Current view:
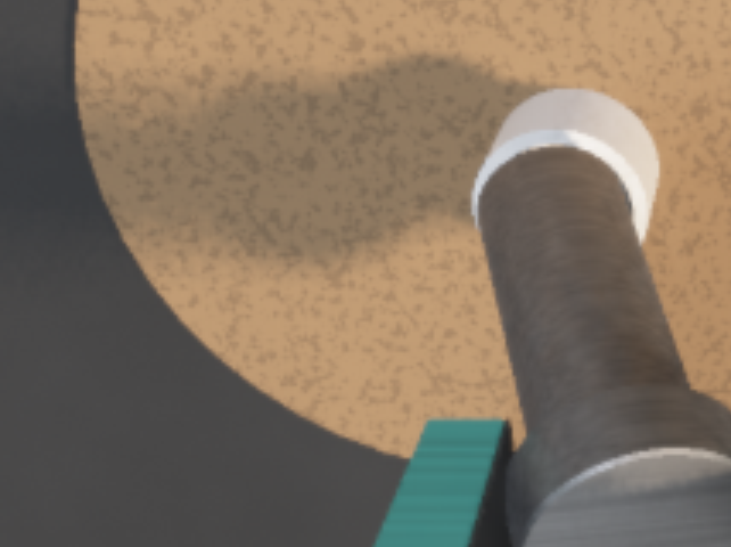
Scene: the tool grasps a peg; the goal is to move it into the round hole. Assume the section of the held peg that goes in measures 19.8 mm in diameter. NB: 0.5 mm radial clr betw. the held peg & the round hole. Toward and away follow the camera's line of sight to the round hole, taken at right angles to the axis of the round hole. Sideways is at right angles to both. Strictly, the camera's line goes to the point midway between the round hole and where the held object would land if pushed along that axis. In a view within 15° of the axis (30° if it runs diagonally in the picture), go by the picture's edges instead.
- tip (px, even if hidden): (547, 197)
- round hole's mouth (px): (560, 210)
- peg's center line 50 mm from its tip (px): (622, 457)
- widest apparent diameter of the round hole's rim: 147 px
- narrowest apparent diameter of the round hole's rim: 128 px
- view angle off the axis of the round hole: 27 degrees
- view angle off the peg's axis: 38 degrees
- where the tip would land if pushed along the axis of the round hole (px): (557, 170)
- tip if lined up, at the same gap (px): (550, 238)
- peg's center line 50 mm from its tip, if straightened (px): (474, 391)
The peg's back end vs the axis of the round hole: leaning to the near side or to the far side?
far side
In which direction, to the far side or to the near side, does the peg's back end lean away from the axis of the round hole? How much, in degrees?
far side, 6 degrees
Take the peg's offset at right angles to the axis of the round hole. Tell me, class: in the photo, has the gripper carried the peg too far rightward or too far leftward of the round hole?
It has carried it too far leftward.
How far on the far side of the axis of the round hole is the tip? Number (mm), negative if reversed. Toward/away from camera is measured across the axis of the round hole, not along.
-5.8
